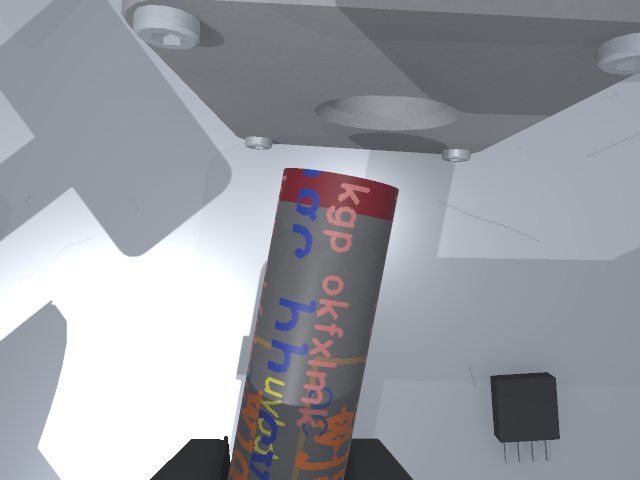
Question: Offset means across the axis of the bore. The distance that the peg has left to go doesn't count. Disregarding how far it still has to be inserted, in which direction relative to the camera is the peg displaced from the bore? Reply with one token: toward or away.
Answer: toward

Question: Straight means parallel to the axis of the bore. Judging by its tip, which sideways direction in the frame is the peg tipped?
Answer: Right

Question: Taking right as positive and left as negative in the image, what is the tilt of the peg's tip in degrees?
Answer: 7°

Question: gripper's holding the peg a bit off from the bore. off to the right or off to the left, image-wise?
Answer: to the left
